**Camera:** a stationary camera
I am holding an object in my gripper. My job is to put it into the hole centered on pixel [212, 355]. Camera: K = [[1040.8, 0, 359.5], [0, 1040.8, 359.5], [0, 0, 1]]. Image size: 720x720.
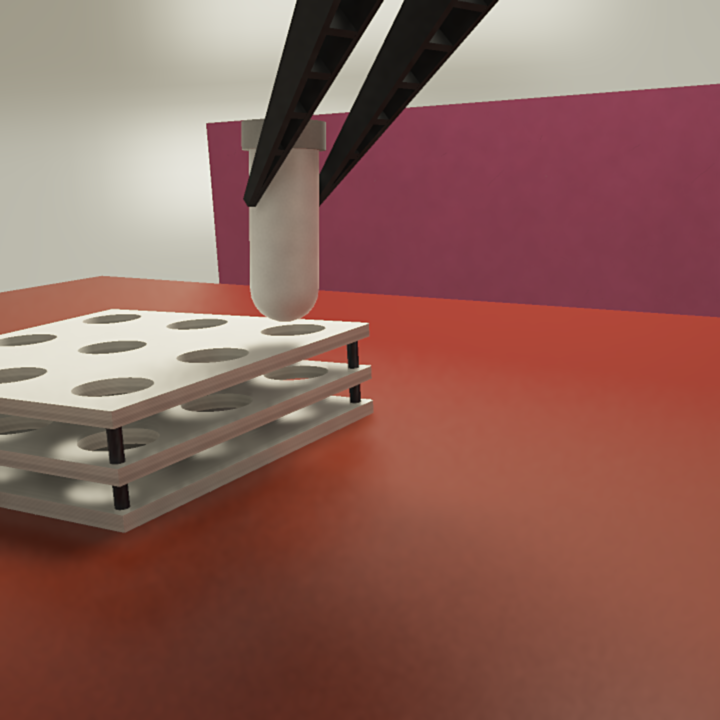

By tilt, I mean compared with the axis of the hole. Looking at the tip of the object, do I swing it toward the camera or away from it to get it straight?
Away

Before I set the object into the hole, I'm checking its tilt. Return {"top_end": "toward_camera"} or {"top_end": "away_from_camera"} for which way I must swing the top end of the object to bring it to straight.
{"top_end": "toward_camera"}

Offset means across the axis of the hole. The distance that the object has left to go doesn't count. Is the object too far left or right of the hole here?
right

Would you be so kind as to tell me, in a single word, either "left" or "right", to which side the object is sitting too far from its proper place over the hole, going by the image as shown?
right

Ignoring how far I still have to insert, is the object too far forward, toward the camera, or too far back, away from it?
It's too far back.

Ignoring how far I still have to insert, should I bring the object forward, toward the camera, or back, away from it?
I should bring it forward.

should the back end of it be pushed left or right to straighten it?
left
